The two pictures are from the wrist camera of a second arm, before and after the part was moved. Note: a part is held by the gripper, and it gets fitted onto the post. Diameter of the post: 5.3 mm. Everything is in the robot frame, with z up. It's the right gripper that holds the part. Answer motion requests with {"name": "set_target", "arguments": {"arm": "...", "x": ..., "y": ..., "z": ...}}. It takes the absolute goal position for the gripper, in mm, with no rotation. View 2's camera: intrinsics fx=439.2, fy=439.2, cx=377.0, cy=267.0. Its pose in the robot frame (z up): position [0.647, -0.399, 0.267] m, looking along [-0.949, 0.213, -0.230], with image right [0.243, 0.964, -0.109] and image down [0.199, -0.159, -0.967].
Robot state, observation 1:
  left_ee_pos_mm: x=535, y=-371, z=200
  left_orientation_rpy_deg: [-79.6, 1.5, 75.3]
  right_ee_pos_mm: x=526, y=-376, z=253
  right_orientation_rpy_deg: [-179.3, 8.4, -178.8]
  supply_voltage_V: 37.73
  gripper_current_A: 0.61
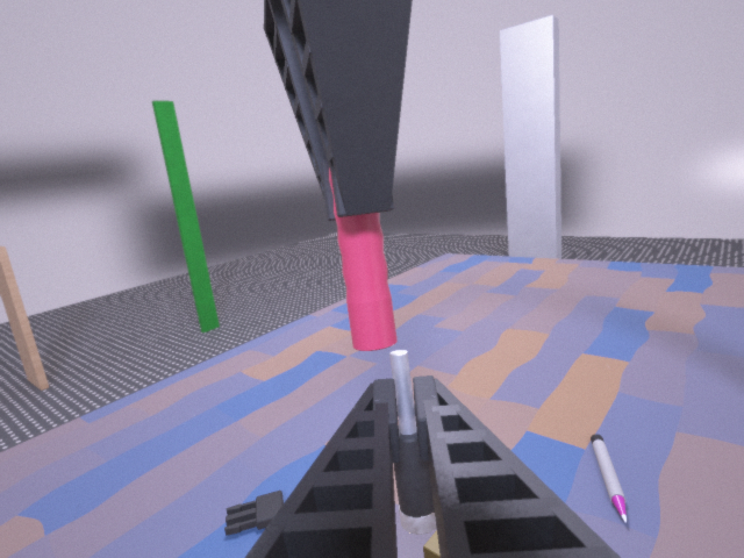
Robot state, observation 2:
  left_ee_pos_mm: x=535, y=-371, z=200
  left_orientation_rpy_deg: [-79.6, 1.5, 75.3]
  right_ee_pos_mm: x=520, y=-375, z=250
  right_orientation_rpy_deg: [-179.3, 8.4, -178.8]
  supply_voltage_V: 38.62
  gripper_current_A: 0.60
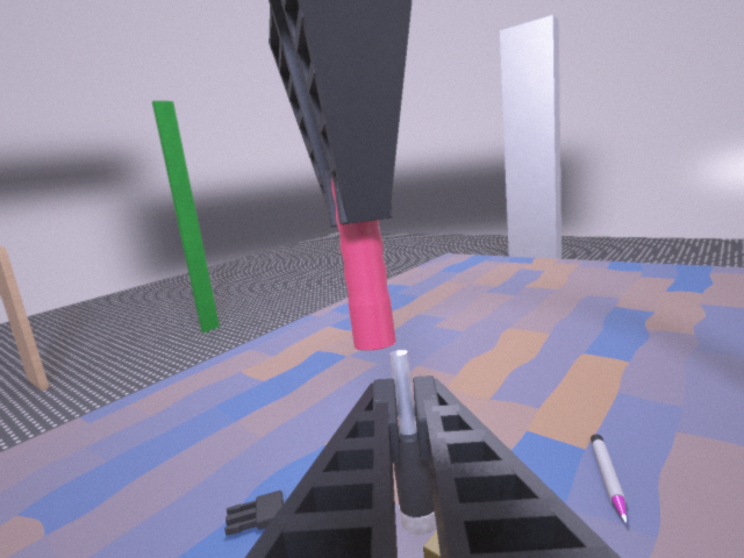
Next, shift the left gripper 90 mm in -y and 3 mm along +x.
{"name": "set_target", "arguments": {"arm": "left", "x": 538, "y": -461, "z": 200}}
